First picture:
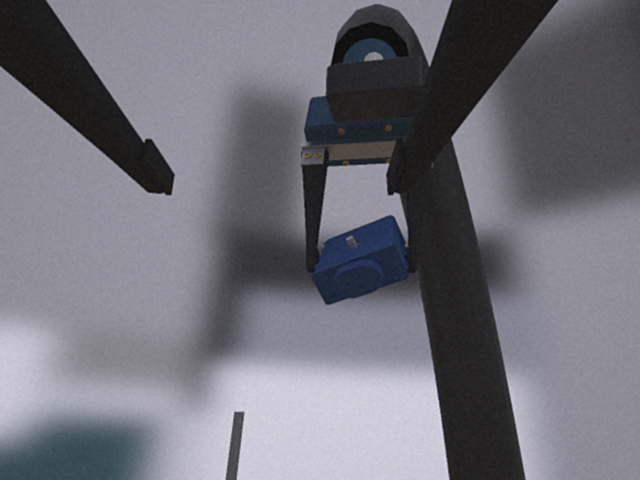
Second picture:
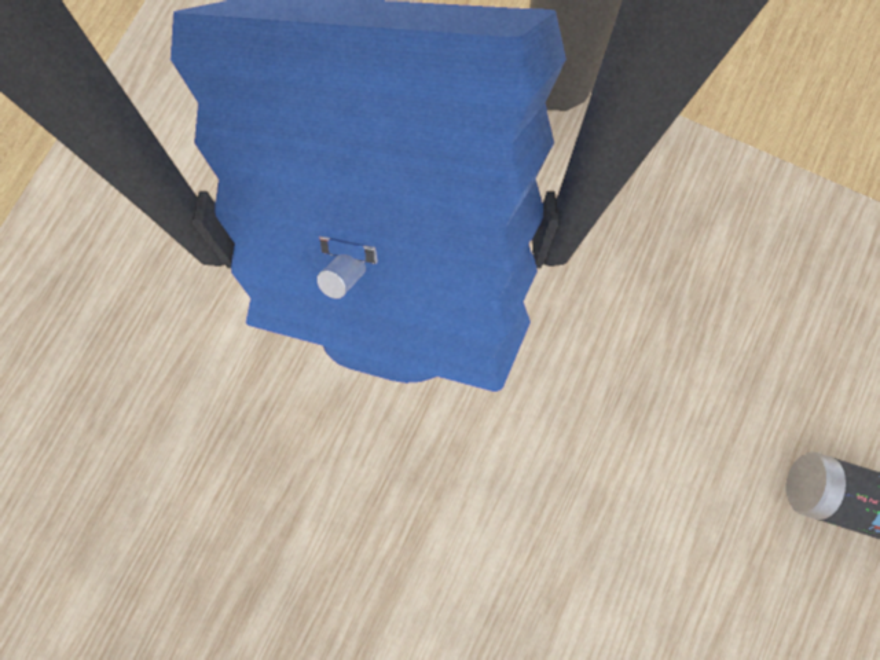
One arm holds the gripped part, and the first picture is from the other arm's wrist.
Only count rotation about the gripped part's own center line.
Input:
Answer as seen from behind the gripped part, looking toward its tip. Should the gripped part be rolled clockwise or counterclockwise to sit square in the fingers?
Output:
counterclockwise

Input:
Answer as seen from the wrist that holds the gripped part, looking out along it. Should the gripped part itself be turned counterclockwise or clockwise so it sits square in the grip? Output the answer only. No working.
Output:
counterclockwise

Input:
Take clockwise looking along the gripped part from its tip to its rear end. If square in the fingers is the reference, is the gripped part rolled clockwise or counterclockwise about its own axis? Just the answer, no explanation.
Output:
counterclockwise

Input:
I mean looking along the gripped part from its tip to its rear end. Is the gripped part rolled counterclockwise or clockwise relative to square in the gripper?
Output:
counterclockwise
